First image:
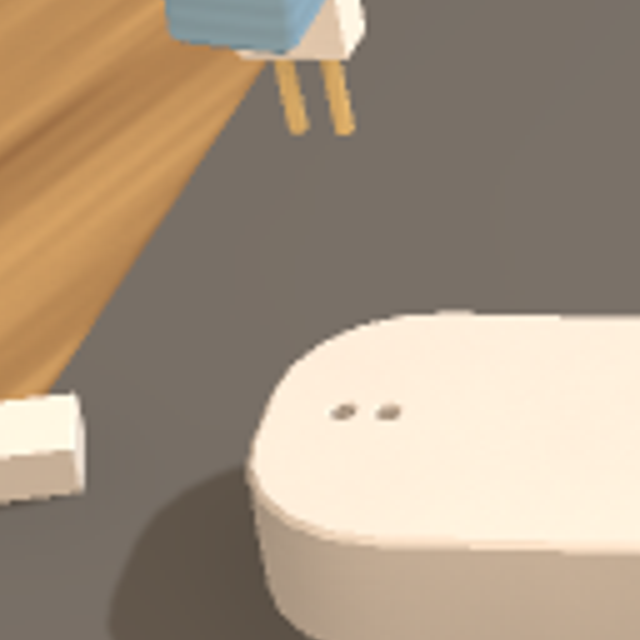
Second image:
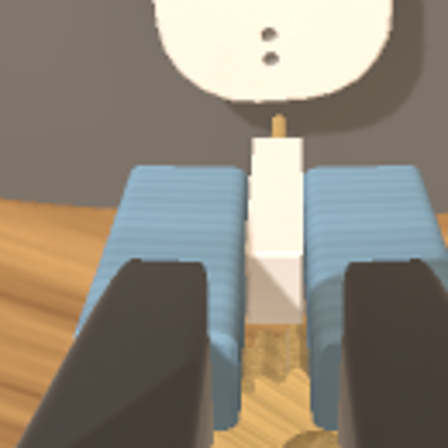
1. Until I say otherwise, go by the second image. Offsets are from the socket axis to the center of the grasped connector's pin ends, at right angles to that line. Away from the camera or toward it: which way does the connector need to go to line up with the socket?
away

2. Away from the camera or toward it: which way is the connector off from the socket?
toward

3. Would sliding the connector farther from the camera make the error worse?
No

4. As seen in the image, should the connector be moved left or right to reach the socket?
Left

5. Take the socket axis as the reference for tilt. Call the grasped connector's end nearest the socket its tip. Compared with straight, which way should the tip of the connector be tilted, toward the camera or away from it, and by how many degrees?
Away from the camera, 3.4°
